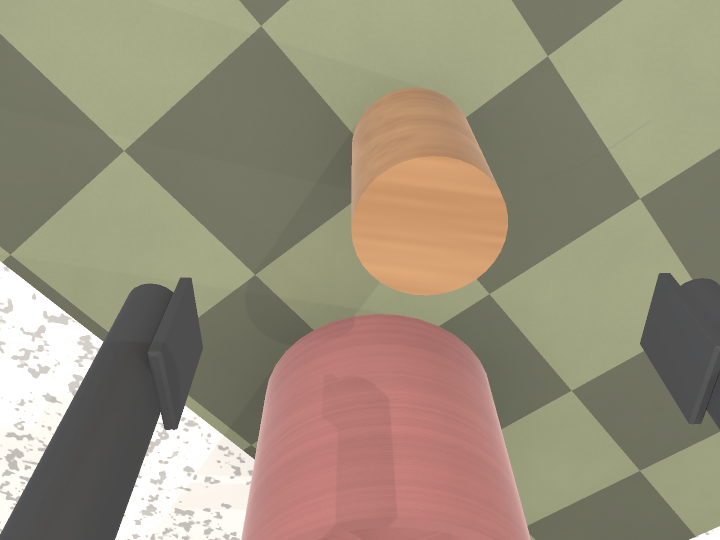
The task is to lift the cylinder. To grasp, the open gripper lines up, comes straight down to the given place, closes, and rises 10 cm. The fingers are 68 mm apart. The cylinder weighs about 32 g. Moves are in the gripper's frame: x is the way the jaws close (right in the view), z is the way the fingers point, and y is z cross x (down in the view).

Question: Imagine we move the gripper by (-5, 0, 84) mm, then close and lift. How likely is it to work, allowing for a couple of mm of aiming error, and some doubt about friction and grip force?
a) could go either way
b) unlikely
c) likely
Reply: a
